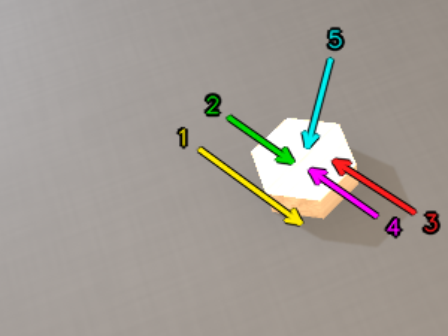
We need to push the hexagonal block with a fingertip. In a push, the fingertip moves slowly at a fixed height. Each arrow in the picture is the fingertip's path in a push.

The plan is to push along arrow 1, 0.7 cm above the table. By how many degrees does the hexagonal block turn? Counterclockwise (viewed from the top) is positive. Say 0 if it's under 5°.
25
